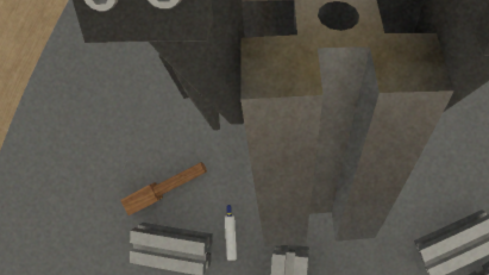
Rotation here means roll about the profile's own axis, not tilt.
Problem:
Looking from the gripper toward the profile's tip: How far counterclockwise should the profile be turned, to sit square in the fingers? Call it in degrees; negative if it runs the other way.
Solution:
-4.6
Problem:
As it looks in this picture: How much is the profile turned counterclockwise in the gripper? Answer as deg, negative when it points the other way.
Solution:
4.6
